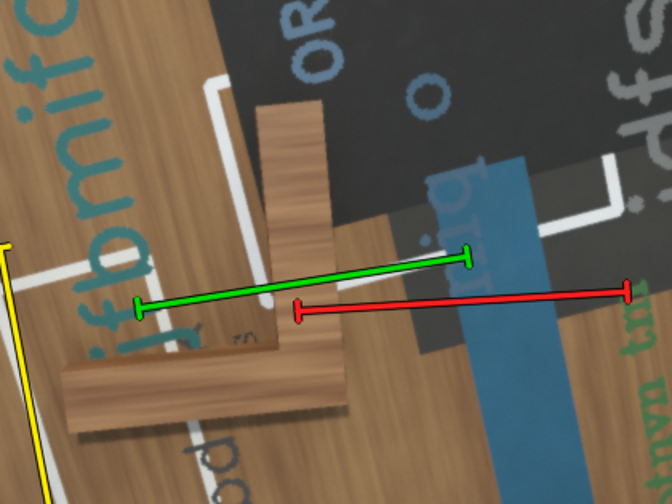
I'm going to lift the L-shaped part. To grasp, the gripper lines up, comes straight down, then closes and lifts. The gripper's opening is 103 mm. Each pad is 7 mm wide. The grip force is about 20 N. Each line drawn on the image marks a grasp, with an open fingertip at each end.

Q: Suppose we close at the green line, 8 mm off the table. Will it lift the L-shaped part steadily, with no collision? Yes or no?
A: Yes
